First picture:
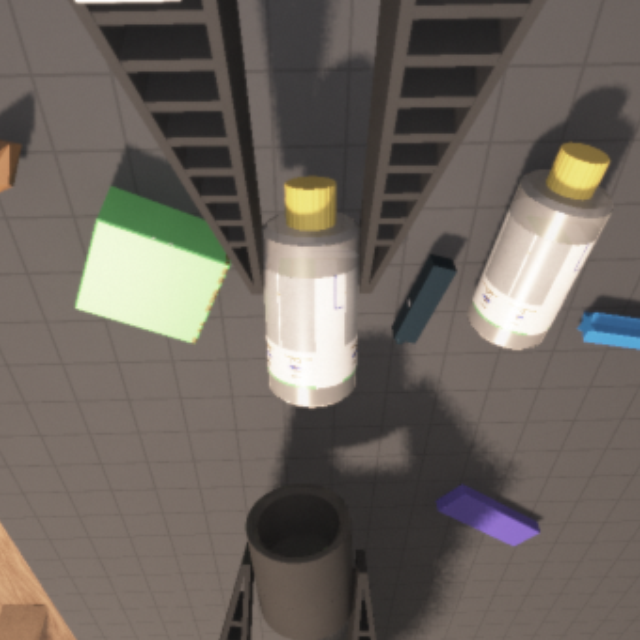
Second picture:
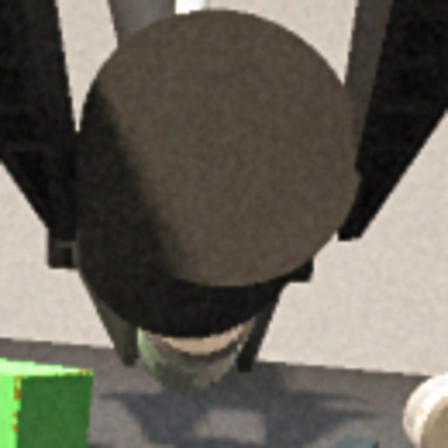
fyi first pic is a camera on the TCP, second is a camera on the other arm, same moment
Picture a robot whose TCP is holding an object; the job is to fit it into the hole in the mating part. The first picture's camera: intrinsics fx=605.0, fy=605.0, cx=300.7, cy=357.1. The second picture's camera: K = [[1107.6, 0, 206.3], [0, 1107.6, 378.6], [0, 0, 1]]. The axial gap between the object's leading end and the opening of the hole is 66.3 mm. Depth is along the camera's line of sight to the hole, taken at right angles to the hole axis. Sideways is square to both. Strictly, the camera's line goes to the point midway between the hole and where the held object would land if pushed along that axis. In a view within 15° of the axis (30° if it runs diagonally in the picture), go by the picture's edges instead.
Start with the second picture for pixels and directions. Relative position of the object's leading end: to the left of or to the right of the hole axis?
right
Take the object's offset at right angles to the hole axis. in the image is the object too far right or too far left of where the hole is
too far right
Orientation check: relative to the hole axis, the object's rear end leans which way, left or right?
right
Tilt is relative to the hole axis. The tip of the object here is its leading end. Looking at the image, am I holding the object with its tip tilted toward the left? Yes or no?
Yes
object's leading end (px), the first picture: (312, 385)
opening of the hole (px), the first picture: (297, 519)
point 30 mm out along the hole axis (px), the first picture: (291, 465)
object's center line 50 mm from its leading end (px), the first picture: (311, 251)
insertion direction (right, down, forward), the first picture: [0.08, 0.84, 0.53]
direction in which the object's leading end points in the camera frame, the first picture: [0.02, 0.86, 0.51]
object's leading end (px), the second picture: (198, 302)
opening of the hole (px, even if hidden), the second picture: (185, 230)
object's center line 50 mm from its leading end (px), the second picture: (188, 338)
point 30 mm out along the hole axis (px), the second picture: (170, 264)
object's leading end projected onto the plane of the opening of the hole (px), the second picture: (240, 237)
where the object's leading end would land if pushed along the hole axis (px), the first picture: (324, 517)
